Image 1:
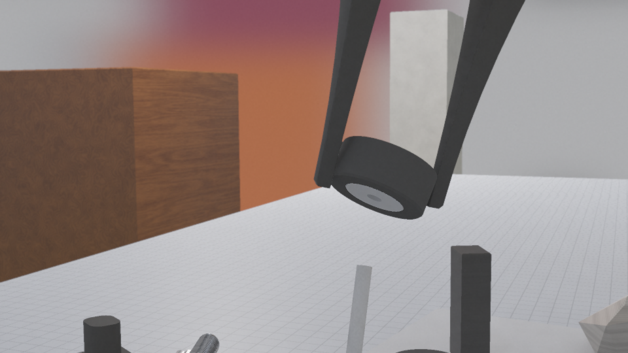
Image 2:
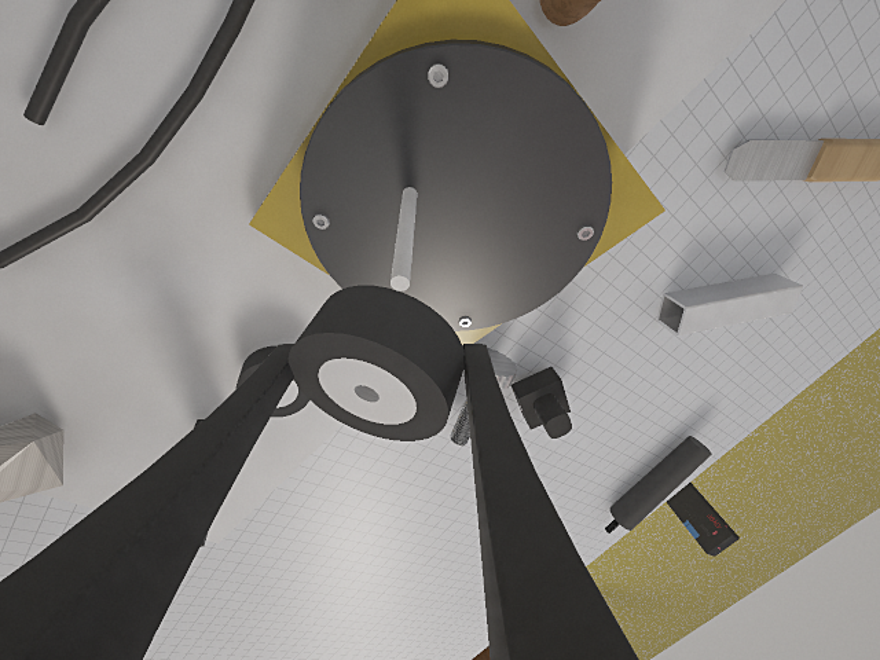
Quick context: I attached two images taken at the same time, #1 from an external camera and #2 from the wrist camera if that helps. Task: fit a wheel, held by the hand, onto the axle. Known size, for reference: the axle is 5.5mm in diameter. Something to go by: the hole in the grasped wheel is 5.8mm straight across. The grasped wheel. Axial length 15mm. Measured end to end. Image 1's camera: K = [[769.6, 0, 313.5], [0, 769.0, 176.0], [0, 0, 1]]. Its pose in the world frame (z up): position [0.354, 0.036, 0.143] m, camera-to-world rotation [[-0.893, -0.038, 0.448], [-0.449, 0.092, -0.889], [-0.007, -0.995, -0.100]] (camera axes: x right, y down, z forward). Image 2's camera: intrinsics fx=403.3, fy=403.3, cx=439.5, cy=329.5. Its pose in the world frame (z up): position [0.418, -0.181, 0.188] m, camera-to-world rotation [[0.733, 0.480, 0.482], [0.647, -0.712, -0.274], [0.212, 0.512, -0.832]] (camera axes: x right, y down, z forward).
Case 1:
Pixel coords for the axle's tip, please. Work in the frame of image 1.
(364, 266)

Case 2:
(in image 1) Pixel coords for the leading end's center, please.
(374, 197)

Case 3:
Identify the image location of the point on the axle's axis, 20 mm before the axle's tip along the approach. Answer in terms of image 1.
(371, 210)

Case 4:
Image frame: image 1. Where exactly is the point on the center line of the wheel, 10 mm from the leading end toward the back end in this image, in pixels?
(384, 173)

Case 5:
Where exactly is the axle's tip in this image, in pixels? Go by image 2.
(399, 283)

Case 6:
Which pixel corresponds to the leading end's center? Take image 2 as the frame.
(392, 343)

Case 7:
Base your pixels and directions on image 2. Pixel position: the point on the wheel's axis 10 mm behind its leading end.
(376, 375)

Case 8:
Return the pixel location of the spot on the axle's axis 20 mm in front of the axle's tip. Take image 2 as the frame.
(394, 334)

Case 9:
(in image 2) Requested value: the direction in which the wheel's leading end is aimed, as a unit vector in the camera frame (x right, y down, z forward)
[0.28, -0.69, 0.67]

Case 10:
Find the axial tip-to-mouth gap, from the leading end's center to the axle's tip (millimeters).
24.4

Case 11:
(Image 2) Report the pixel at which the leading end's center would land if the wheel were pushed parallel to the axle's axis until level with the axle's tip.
(399, 280)

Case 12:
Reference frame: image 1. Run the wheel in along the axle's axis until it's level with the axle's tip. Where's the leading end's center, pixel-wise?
(365, 266)

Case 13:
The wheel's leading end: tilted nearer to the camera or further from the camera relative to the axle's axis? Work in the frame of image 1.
Nearer

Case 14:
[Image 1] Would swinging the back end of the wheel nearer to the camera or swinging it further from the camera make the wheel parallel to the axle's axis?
Nearer

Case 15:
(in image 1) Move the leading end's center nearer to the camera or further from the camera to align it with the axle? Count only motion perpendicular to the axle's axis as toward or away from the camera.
Further

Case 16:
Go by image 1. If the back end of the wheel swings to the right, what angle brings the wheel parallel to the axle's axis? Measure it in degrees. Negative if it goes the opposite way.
-15

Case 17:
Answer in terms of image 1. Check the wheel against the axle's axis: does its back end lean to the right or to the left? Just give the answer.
Right

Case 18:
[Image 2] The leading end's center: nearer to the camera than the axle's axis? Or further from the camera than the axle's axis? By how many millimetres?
1.2 mm nearer

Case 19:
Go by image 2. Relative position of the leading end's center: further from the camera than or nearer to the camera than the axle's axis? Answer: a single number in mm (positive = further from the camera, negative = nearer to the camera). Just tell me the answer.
-1.2

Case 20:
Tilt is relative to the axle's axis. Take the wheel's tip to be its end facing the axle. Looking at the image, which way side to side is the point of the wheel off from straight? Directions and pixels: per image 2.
Right

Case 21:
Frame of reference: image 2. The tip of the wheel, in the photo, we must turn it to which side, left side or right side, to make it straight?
left
